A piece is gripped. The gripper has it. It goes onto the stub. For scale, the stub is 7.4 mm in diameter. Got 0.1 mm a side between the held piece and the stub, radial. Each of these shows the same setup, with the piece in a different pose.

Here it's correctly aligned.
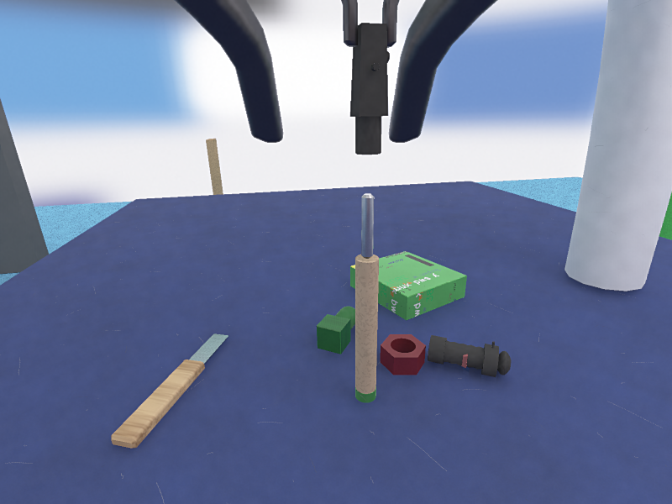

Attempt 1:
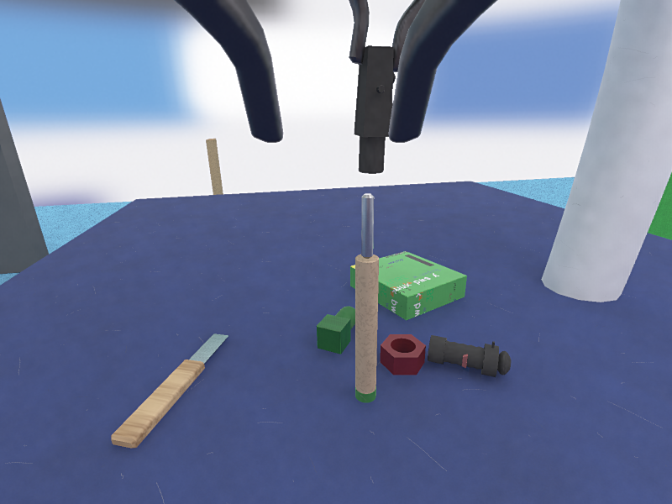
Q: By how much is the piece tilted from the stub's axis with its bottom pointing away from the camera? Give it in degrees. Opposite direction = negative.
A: 2

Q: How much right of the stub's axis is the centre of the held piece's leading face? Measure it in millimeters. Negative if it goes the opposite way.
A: 1.7
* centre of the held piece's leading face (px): [370, 171]

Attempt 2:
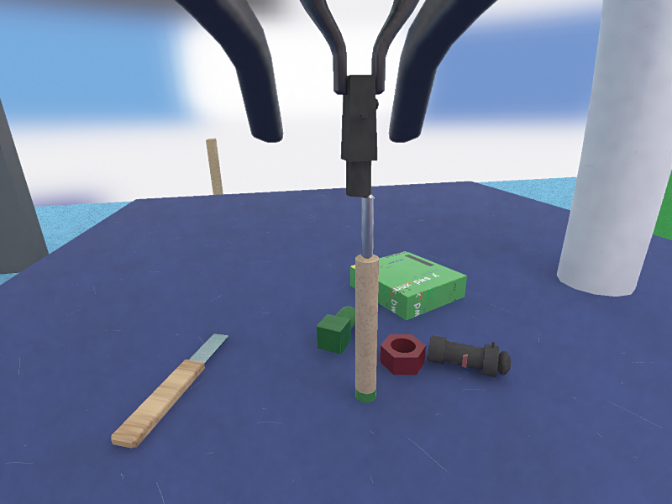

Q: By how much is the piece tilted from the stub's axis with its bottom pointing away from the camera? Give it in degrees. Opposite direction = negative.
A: 0

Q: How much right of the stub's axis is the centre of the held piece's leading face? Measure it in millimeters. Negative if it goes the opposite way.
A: -5.5
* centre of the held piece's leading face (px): [358, 194]

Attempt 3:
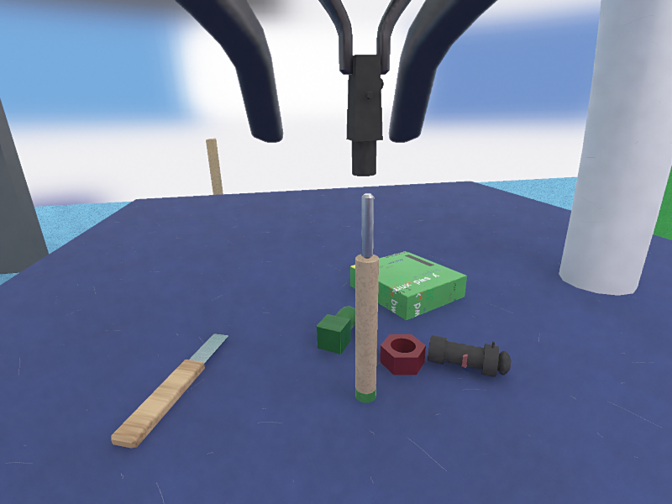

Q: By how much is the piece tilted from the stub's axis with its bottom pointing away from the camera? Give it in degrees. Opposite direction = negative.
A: 2

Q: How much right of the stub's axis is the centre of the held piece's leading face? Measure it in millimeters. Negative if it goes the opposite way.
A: -2.3
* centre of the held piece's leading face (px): [364, 174]

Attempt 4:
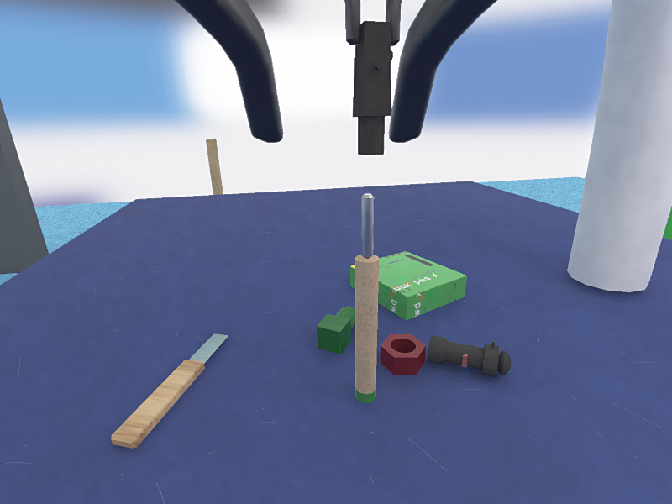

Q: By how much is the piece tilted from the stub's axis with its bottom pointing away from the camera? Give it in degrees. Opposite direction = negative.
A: -1

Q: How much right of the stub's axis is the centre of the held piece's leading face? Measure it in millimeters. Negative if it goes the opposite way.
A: 1.5
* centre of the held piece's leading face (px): [370, 154]

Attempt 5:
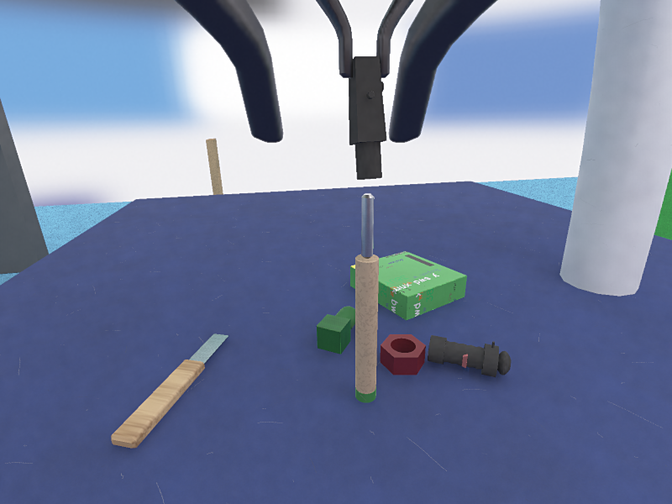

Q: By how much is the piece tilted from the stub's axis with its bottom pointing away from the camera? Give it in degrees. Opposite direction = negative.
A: -8

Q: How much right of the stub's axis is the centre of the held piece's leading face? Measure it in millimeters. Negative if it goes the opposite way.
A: 0.9
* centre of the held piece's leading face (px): [369, 179]
